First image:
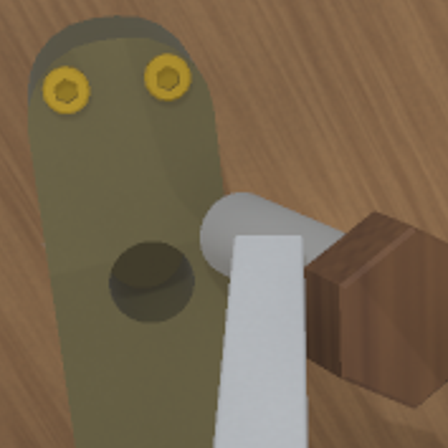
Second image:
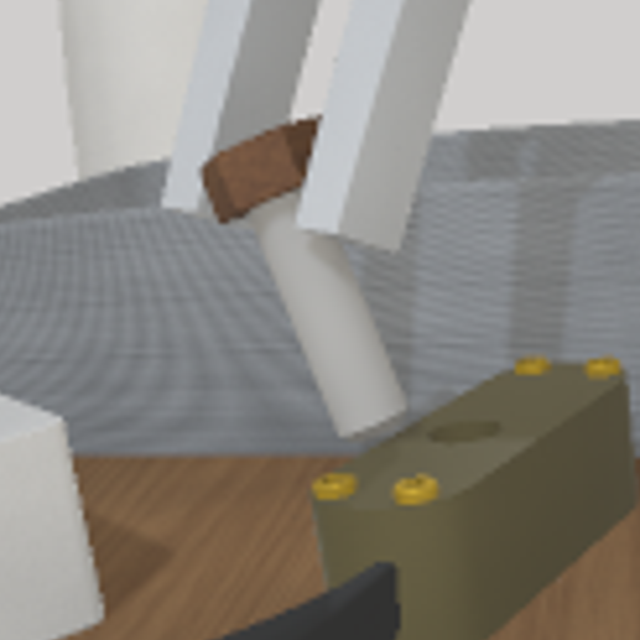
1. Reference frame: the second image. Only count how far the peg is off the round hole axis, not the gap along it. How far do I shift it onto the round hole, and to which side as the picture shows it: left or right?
12.6 mm to the right
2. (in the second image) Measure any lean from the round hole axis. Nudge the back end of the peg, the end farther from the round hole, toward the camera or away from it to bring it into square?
Toward the camera
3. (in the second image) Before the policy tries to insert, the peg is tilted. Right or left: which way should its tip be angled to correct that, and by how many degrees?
Left, 15 degrees
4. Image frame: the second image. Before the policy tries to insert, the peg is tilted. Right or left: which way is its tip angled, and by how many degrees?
Right, 15 degrees
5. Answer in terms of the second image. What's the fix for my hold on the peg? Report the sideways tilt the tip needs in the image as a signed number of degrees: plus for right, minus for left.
-15°
